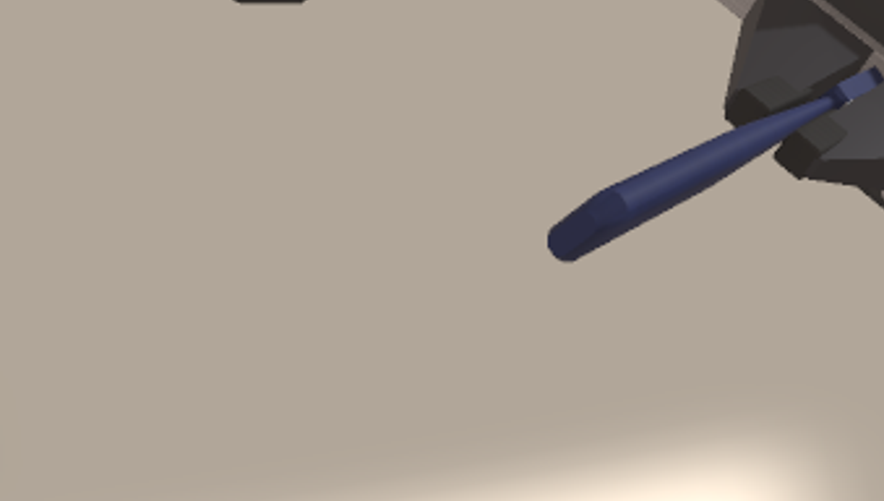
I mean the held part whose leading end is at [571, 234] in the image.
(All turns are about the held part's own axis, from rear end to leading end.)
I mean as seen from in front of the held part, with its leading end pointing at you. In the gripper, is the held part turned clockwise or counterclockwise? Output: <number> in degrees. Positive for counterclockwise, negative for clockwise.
-18
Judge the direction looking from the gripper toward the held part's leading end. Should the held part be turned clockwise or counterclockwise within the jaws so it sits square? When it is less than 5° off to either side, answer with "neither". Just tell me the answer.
Clockwise
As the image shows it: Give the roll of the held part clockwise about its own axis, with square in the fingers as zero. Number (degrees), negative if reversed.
18
